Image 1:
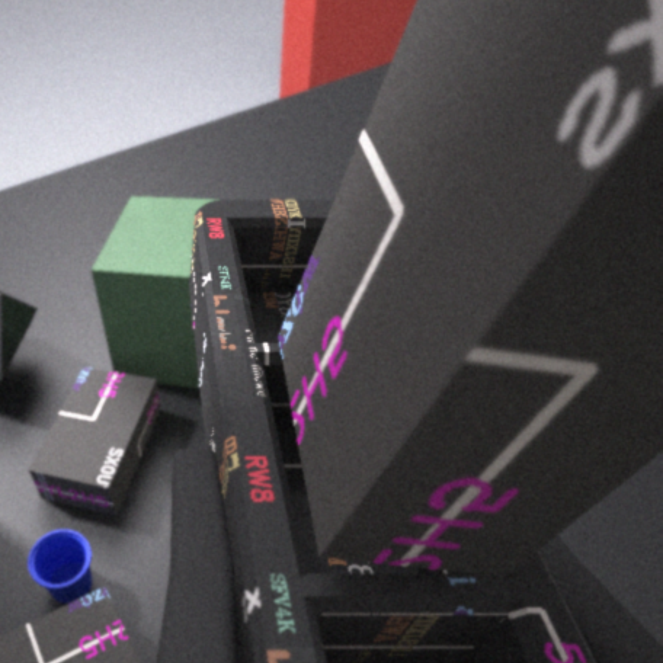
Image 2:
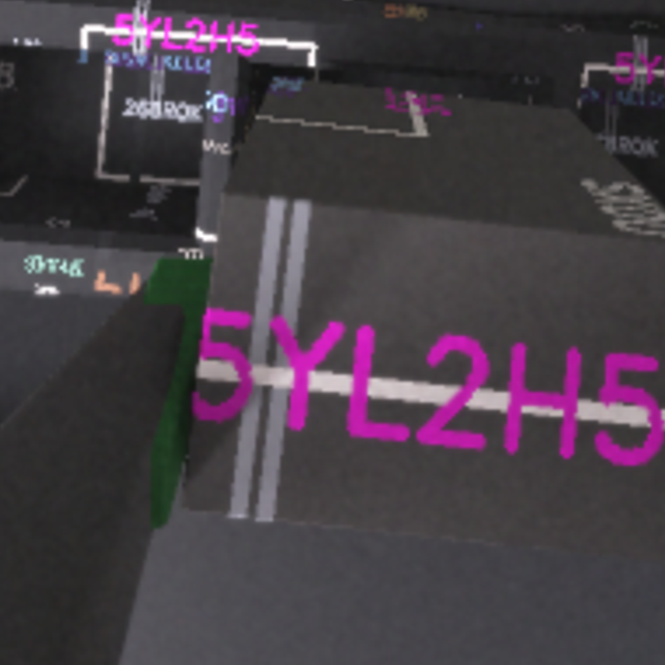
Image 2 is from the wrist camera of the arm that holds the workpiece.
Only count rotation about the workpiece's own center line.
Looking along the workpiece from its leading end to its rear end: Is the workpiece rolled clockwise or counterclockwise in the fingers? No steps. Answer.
counterclockwise

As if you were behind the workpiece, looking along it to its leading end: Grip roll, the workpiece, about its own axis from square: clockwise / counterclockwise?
clockwise

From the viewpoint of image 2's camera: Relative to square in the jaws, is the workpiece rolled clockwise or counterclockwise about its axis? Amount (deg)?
6° clockwise
